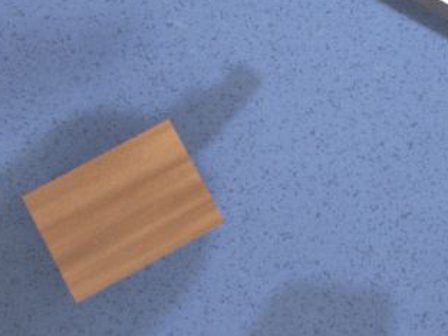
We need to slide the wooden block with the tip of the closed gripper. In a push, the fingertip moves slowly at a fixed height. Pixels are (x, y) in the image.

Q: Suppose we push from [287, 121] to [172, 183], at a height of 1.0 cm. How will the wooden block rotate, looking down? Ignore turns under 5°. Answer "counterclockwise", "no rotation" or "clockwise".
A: no rotation
